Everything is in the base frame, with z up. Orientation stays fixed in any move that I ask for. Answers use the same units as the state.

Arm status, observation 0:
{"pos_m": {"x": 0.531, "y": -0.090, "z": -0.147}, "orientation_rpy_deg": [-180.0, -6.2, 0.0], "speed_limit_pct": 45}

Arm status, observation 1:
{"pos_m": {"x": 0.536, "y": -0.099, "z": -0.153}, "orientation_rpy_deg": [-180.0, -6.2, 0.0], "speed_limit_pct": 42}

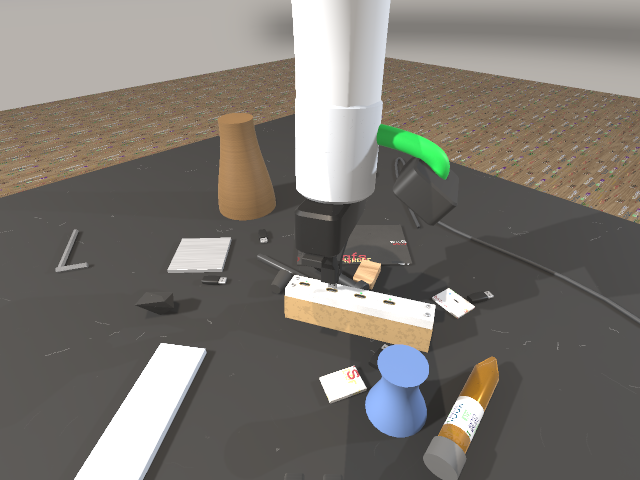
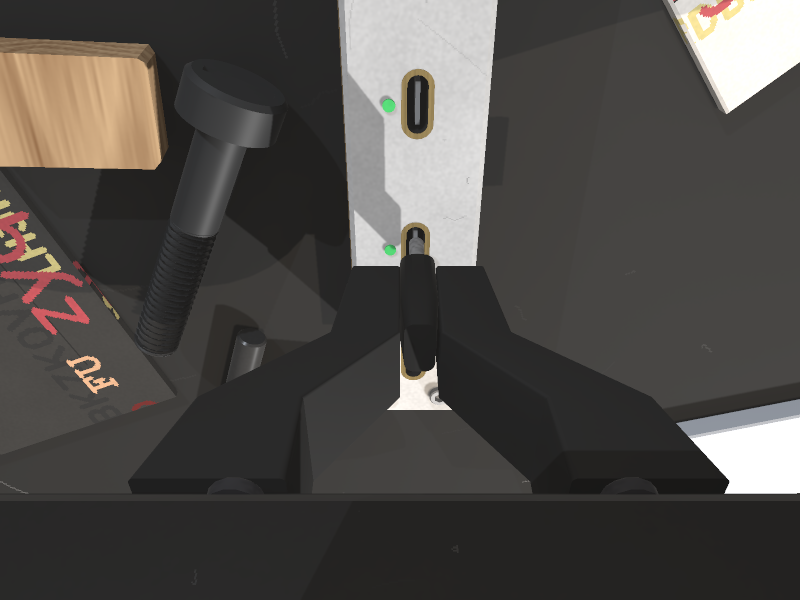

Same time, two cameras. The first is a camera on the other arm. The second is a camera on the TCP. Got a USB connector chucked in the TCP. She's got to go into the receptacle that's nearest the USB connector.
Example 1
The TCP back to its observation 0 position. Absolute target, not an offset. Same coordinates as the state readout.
{"x": 0.531, "y": -0.090, "z": -0.147}
